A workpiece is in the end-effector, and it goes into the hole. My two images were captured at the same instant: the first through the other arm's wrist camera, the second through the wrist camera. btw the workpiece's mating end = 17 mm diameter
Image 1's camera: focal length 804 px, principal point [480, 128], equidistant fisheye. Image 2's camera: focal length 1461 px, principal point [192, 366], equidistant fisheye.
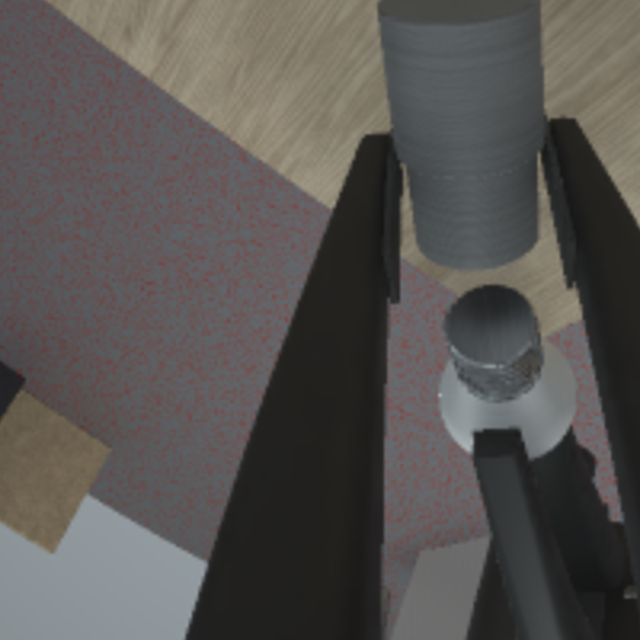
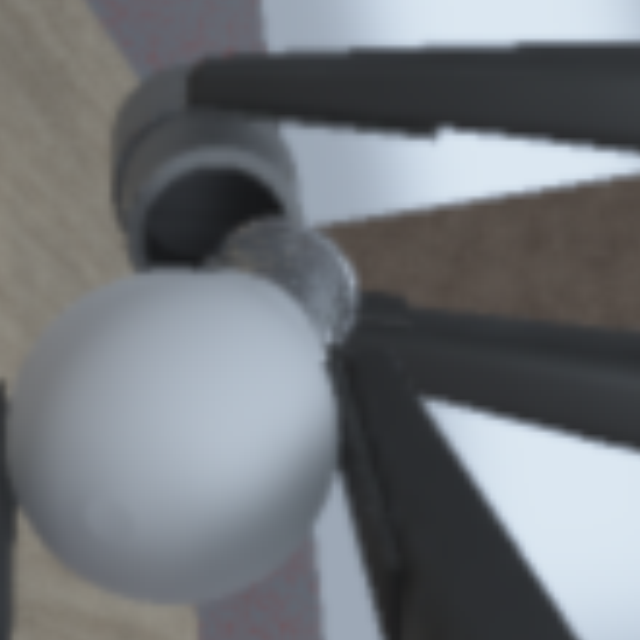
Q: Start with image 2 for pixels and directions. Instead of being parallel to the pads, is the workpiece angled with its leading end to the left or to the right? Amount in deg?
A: right, 23.0°
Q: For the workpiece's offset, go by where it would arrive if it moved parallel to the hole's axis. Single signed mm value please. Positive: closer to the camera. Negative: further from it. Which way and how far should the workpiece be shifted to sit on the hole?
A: 3
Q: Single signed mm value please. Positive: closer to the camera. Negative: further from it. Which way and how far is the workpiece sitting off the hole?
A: -3
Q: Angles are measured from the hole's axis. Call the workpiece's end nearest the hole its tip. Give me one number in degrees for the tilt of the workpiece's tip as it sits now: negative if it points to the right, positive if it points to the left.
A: -22.6°
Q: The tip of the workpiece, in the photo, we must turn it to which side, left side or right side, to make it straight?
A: left
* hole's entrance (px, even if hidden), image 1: [477, 235]
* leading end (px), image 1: [490, 323]
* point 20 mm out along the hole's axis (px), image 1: [485, 323]
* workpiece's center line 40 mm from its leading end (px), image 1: [509, 403]
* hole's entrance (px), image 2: [216, 236]
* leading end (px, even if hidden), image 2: [284, 289]
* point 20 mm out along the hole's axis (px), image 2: [230, 296]
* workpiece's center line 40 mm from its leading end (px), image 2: [153, 461]
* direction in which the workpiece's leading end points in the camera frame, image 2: [0.33, -0.41, 0.85]
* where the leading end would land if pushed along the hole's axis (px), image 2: [270, 246]
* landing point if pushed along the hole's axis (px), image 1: [484, 256]
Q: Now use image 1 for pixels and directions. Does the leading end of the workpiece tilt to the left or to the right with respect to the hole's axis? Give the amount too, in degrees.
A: left, 4.2°
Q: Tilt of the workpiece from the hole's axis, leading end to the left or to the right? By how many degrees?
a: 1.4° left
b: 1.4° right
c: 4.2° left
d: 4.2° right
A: c
